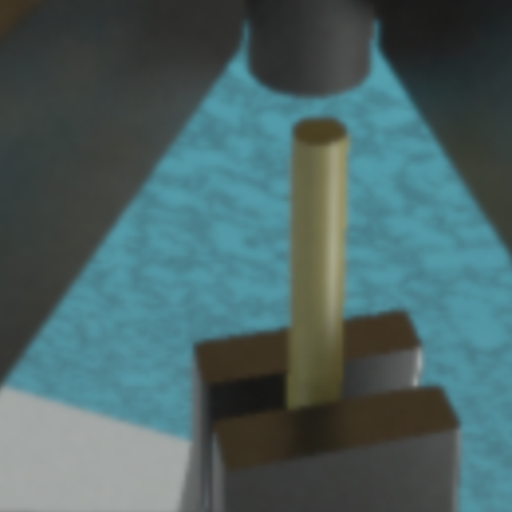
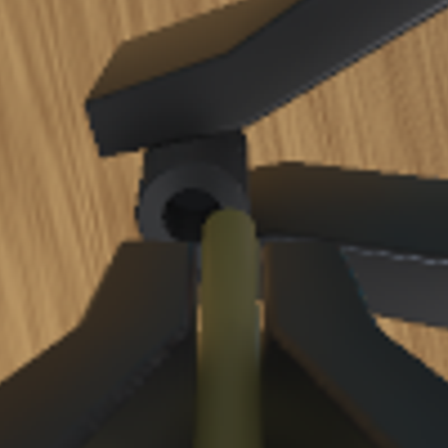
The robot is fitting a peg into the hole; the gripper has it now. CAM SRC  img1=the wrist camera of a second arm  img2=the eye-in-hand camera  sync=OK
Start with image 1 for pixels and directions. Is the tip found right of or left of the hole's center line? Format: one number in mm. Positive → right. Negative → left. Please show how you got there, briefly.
Tip at (319, 130), hole at (309, 68)
Gap along the axis ≈ 4.5 mm
Pushed straight in, it lands at (320, 88)
Its miss has a component of 11.8 px right
Scale that way ≈ 10.56 px/mm
Offset = 11.8 / 10.56 = 1.1 mm
Final answer: 1.1
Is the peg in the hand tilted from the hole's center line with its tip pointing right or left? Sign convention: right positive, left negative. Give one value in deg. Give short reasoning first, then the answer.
Tip at (319, 130)
30 mm back along its center line: (314, 385)
If it were straight, that would be at (312, 385)
The difference has a component of 2.4 px right
At about 9.8 px/mm, that's 2.4 / 9.8 = 0.2 mm
Its rear end leans asin(0.2 / 30) = 0° that way
Final answer: 0
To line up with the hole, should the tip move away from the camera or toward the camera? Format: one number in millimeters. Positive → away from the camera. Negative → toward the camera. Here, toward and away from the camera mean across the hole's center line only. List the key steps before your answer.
Image 1: tip at (319, 130), hole at (309, 68)
Image 2: tip at (229, 233), hole at (192, 216)
Let g be the gap along the axis, d the offset away from image 1's camera, and s the offset to the right in image 1
s ≈ 1.1 mm
In image 1 it looks 5.7 mm out along the axis: 0.87 g - 0.49 d = 5.7
In image 2 it looks 3.9 mm across the axis (right is positive): -0.95 d + 0.33 s = 3.9
Solving: g = 4.5 mm, d = -3.7 mm
Final answer: 3.7
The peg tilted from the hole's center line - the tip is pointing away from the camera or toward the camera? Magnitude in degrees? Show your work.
Tip at (319, 130)
30 mm back along its center line: (314, 385)
If it were straight, that would be at (312, 385)
The difference has a component of 0.3 px away from the camera
At about 7.01 px/mm, that's 0.3 / 7.01 = 0.0 mm
Its rear end leans asin(0.0 / 30) = 0° that way
Final answer: 0°
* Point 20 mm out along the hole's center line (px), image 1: (305, 243)
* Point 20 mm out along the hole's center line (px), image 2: (187, 293)
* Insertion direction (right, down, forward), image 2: [-0.04, -0.44, 0.90]
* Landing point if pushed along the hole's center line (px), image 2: (229, 218)
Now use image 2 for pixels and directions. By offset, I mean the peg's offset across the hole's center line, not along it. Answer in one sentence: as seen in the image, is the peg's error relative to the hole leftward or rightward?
Its error is rightward.
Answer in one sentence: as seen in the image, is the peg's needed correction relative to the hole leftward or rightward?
Its needed correction is leftward.
